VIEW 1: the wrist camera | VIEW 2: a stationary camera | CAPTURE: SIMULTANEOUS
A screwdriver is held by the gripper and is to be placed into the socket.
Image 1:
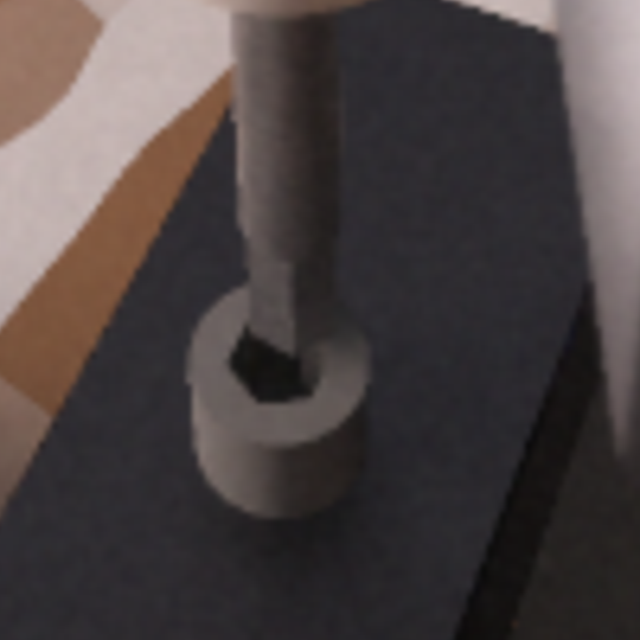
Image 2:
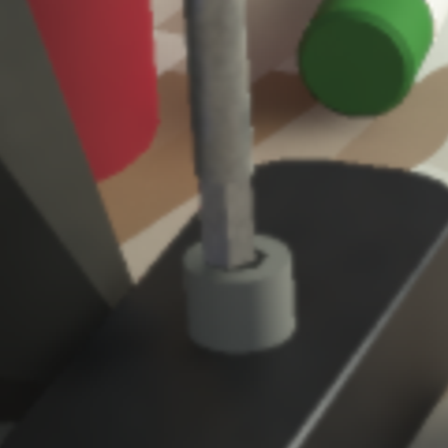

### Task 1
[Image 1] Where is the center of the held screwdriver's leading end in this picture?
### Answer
[293, 315]
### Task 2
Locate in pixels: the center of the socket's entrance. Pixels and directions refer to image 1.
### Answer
[279, 359]
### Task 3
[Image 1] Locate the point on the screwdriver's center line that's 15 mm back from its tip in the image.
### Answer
[289, 165]
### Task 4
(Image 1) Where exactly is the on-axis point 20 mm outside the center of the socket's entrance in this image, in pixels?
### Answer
[271, 155]
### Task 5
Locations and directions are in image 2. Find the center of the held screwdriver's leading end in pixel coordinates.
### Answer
[228, 258]
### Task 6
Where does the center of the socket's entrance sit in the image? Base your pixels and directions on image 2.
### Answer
[237, 257]
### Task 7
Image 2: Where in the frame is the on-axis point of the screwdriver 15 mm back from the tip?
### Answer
[221, 126]
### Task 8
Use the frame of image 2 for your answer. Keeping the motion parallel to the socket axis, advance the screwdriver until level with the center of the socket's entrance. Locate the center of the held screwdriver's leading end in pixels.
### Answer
[229, 268]
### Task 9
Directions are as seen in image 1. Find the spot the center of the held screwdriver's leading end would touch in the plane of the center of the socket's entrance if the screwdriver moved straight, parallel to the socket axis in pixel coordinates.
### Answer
[294, 326]
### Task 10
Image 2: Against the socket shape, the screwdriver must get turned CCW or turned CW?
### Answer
CW
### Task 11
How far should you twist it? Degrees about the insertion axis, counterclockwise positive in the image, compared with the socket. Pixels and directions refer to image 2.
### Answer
-24
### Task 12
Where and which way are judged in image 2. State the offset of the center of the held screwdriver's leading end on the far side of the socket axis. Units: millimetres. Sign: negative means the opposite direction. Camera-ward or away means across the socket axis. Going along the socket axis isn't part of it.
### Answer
-2.3
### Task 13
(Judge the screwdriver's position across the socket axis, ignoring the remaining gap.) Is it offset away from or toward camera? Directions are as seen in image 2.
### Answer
Toward
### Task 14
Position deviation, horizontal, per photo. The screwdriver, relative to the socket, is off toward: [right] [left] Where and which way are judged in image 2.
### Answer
Left
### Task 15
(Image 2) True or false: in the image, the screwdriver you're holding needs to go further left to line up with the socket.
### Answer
False
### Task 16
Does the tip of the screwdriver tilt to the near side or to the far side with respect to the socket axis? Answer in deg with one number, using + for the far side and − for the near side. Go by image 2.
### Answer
0
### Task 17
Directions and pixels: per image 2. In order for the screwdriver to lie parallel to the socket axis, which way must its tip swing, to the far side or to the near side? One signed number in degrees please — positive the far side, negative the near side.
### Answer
0
